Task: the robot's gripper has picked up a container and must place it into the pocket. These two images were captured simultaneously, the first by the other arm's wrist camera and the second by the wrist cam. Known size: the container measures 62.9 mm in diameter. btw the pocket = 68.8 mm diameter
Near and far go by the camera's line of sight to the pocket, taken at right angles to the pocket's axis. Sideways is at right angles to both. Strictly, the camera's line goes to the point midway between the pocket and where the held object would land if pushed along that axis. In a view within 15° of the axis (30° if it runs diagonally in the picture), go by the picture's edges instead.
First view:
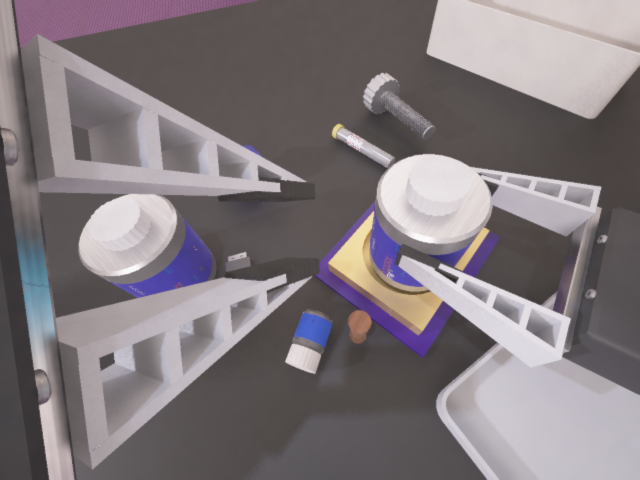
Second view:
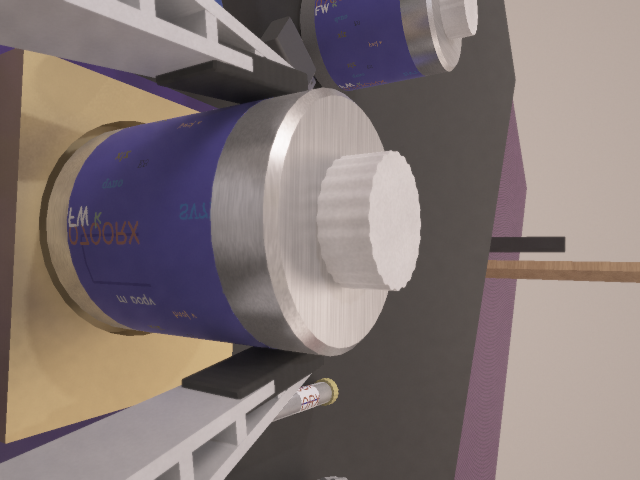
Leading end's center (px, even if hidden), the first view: (409, 253)
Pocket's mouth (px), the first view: (407, 252)
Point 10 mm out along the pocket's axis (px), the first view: (409, 246)
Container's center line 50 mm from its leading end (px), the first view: (424, 217)
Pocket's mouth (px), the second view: (147, 228)
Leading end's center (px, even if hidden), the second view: (142, 229)
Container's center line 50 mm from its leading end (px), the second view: (266, 225)
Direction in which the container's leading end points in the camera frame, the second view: [-0.86, 0.01, 0.51]
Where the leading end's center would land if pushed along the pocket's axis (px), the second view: (141, 229)
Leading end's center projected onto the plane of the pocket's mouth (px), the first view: (409, 253)
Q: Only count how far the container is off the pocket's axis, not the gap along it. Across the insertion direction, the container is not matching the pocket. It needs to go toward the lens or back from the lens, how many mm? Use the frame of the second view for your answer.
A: Back from the lens, 2.2 mm.
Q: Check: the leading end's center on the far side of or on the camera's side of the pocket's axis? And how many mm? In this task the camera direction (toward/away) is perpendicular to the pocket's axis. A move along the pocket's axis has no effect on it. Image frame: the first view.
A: Camera's side, 0.2 mm
